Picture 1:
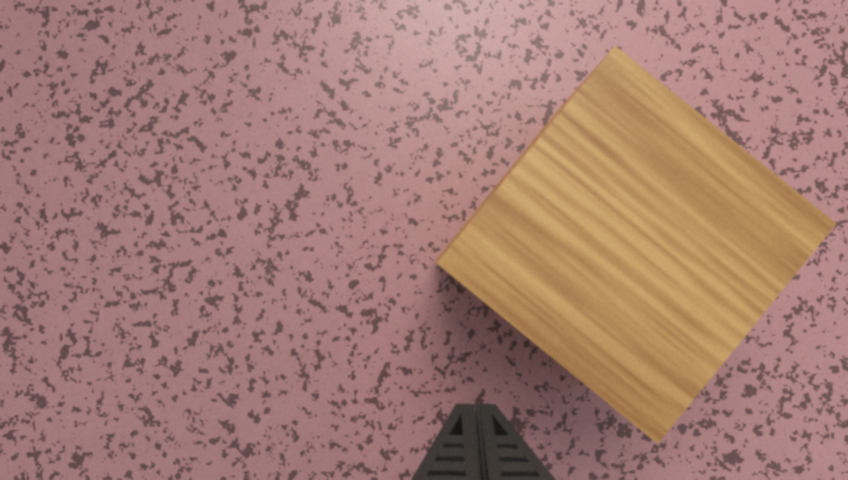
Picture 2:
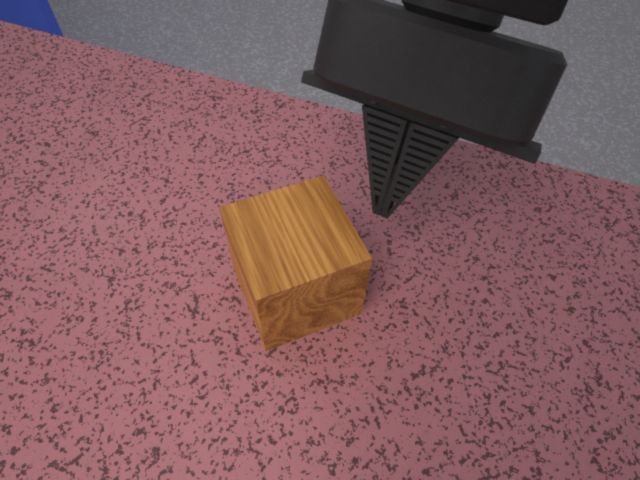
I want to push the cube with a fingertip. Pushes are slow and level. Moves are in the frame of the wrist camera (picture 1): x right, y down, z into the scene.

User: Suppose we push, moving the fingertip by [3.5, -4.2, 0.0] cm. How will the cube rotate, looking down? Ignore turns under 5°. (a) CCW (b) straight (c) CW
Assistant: b

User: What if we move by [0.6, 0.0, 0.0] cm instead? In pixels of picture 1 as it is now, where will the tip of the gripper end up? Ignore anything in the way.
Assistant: [503, 422]

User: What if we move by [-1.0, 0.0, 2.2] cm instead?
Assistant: [428, 398]
